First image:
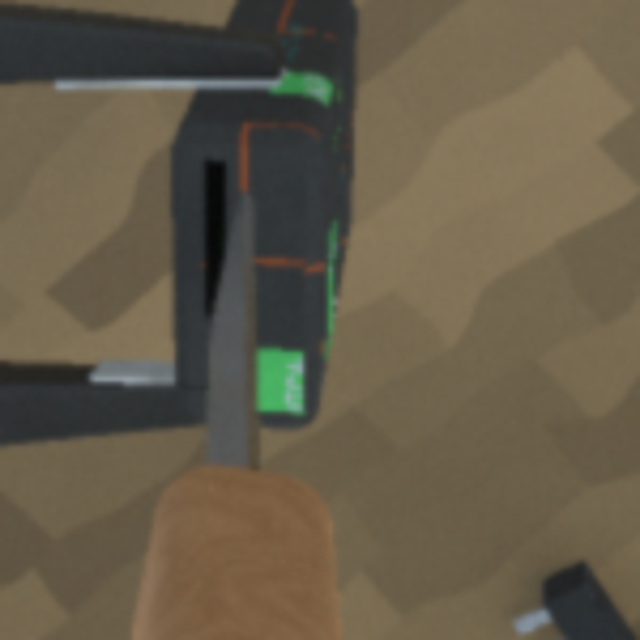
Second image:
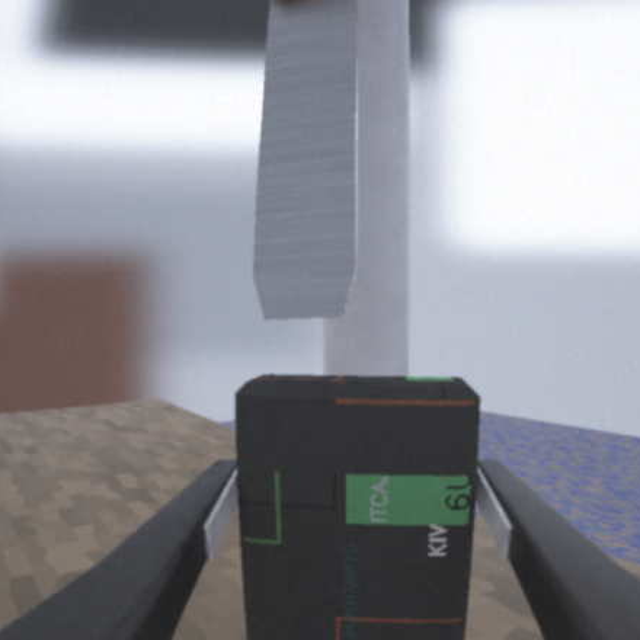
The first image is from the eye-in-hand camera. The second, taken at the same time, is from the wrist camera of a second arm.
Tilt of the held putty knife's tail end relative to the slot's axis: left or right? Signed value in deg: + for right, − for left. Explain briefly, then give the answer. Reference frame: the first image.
Tip at (230, 248)
50 mm back along its center line: (230, 449)
If it were straight, that would be at (166, 453)
The difference has a component of 59.6 px right
At about 10.64 px/mm, that's 59.6 / 10.64 = 5.6 mm
Its tail end leans asin(5.6 / 50) = 6° that way, so its tip points left
So: 6

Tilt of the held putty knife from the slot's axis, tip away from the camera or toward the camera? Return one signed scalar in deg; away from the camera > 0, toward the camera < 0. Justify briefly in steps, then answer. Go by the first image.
Tip at (230, 248)
50 mm back along its center line: (230, 449)
If it were straight, that would be at (166, 453)
The difference has a component of 20.8 px toward the camera
At about 9.11 px/mm, that's 20.8 / 9.11 = 2.3 mm
Its tail end leans asin(2.3 / 50) = 3° that way, so its tip points away from the camera
So: 3

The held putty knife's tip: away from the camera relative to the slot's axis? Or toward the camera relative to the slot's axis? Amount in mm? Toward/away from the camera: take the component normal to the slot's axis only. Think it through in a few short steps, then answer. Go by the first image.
The first image: tip at (230, 248), slot at (215, 240)
The second image: tip at (302, 318), slot at (320, 381)
Let g be the gap along the axis, d the offset away from the first image's camera, and s the offset to the right in the first image
s ≈ 2.0 mm
In the first image it looks 0.3 mm out along the axis: 0.41 g + 0.91 d - 0.01 s = 0.3
In the second image it looks 11.4 mm out along the axis: 0.99 g - 0.05 d + 0.11 s = 11.4
Solving: g = 11.1 mm, d = -4.6 mm
So: toward, 4.6 mm

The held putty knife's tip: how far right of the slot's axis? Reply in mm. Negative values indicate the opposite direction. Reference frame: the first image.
2.0

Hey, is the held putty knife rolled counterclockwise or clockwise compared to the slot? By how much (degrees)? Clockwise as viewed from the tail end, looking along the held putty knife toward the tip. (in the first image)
clockwise, 11°

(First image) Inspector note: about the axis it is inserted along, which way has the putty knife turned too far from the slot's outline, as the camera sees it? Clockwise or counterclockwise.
clockwise
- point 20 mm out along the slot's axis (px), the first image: (192, 307)
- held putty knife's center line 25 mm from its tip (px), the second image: (305, 186)
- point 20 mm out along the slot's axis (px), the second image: (321, 266)
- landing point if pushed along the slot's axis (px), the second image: (302, 379)
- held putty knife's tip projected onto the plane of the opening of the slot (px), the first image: (241, 214)
